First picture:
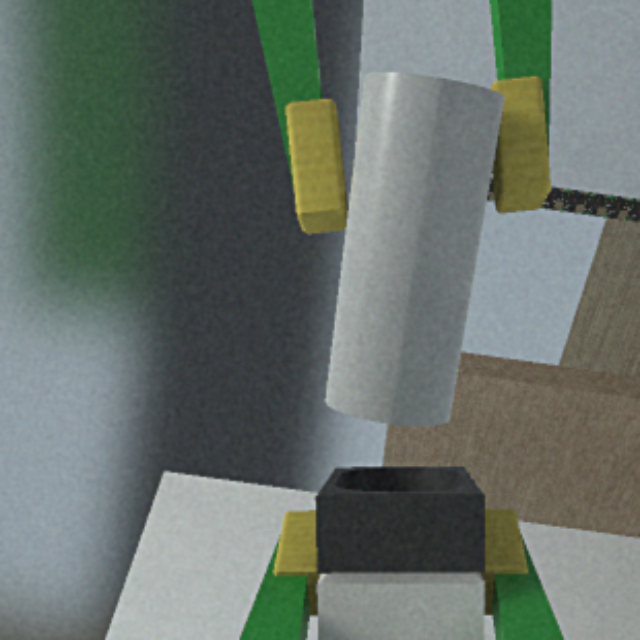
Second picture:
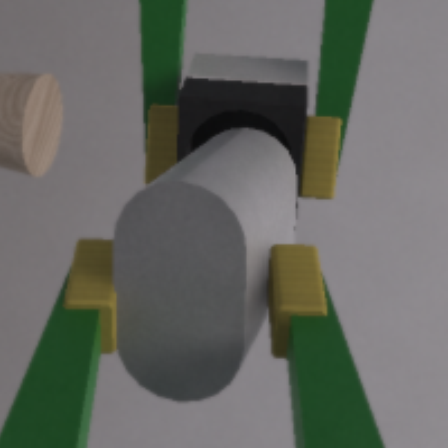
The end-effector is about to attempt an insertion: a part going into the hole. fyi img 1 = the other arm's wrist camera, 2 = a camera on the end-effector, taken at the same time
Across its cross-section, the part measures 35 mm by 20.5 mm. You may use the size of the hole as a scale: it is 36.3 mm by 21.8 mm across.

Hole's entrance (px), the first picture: [400, 478]
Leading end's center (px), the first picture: [386, 399]
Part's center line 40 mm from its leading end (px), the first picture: [422, 147]
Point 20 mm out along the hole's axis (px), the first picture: [399, 362]
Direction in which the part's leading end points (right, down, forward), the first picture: [-0.14, 0.93, 0.33]
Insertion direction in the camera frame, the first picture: [0.01, 0.99, 0.16]
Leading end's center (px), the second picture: [243, 216]
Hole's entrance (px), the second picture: [236, 192]
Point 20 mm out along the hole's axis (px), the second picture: [229, 235]
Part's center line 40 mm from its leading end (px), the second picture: [191, 279]
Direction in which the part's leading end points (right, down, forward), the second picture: [0.27, -0.30, 0.92]
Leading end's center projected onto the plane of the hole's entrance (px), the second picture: [247, 188]
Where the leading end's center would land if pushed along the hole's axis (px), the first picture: [387, 479]
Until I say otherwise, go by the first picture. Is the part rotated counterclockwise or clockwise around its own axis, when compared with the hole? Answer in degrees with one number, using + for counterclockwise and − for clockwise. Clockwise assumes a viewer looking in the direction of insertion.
3
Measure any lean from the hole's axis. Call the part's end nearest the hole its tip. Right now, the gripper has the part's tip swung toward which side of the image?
Left
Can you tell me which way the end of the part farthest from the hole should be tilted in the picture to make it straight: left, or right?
Left
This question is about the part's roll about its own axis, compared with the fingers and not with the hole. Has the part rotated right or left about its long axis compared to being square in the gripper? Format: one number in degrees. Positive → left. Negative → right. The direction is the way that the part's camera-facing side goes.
-1
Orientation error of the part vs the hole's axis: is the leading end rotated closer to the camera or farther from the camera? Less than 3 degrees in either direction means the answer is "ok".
Farther
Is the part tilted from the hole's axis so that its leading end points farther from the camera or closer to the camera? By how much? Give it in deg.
Farther, 11 degrees
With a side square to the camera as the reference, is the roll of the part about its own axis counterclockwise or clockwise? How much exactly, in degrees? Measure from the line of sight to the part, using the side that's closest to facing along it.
Counterclockwise, 4 degrees
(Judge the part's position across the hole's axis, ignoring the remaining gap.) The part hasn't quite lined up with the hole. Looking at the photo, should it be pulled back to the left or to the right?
It should be pulled back to the right.
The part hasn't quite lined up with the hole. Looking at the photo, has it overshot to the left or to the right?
It has overshot to the left.
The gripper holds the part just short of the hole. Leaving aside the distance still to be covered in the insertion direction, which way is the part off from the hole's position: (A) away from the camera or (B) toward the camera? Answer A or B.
B
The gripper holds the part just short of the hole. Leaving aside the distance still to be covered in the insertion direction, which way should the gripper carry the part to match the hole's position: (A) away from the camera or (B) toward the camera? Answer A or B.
A
